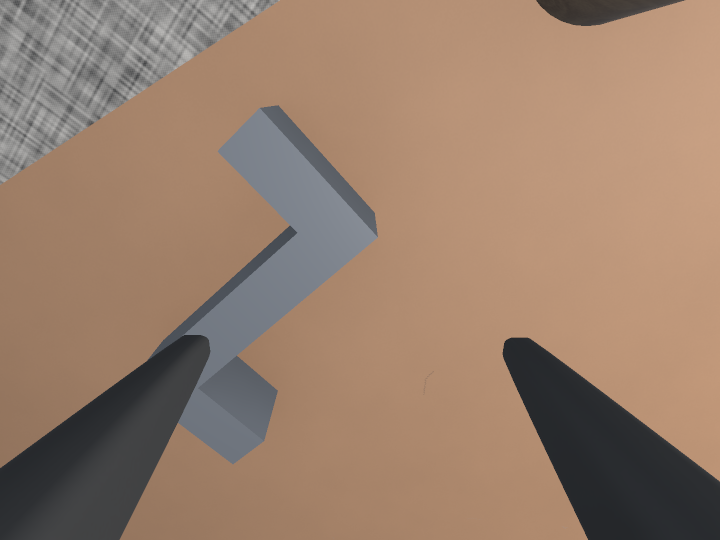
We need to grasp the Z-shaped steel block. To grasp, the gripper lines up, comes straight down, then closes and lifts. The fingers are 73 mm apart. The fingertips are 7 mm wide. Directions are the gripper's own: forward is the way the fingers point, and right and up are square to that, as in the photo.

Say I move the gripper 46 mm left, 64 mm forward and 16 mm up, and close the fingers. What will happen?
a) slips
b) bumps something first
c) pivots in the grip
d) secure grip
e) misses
b
